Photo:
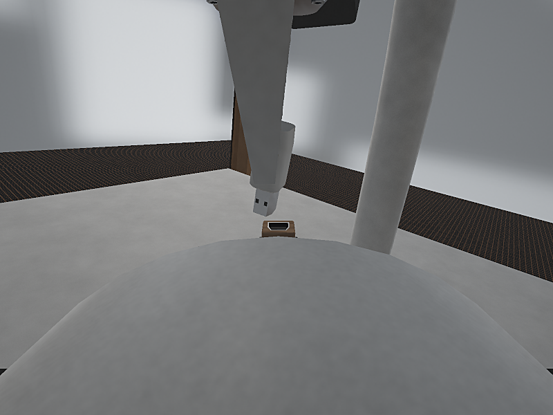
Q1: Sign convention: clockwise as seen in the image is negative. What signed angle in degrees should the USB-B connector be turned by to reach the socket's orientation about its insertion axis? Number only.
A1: 20
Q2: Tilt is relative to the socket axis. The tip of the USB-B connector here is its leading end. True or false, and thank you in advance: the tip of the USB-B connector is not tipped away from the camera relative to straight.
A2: False
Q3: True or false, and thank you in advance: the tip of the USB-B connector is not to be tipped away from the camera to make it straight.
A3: True
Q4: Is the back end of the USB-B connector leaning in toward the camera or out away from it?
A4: toward
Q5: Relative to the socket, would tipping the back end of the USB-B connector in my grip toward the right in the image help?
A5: No
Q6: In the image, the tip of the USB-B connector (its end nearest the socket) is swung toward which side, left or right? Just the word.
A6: left
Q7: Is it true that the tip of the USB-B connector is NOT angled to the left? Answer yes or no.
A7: no
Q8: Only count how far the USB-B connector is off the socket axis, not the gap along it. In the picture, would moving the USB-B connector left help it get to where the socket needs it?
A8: No
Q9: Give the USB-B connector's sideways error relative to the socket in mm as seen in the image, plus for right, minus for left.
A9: -6.3 mm
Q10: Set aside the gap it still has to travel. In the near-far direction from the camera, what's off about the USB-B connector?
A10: It's too near the camera.
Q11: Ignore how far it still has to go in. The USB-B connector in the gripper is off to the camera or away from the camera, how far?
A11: To the camera, 4.7 mm.
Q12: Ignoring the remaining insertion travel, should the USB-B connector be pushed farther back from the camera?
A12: Yes.
